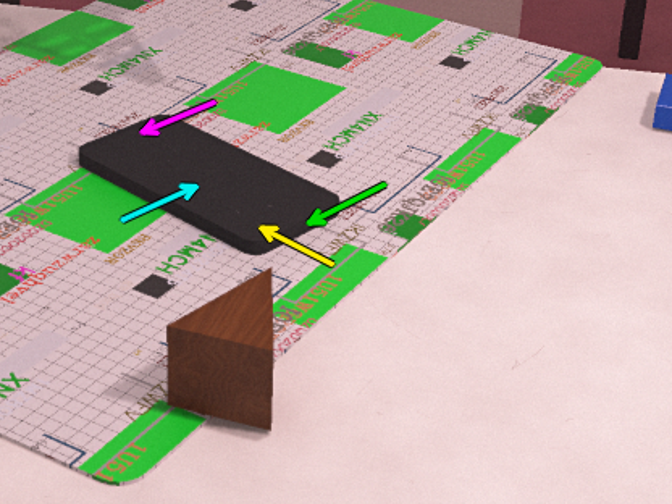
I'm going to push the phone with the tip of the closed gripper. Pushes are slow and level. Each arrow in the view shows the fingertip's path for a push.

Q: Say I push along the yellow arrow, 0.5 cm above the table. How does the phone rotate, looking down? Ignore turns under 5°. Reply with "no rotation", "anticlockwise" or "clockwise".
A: no rotation
